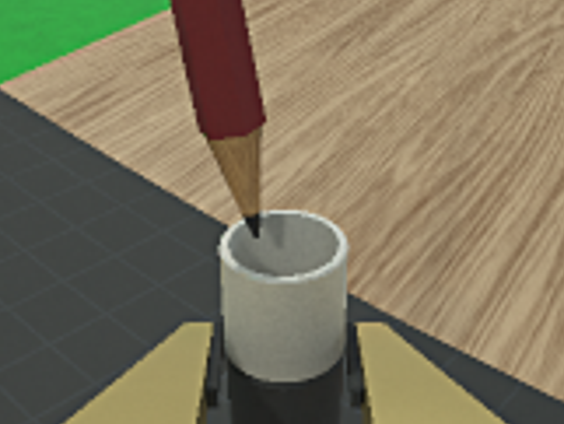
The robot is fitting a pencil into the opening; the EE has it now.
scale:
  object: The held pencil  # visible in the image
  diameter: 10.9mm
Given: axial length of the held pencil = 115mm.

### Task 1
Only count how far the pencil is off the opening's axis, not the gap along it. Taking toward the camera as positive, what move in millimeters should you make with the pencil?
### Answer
1.6 mm
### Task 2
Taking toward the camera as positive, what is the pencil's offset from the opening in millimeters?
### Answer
-1.6 mm
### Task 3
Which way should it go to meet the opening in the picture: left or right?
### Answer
Right
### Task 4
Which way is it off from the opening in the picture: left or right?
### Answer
Left
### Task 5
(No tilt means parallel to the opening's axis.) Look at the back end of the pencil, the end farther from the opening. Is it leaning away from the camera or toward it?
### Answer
Away
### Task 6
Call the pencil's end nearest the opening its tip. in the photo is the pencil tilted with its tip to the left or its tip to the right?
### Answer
right
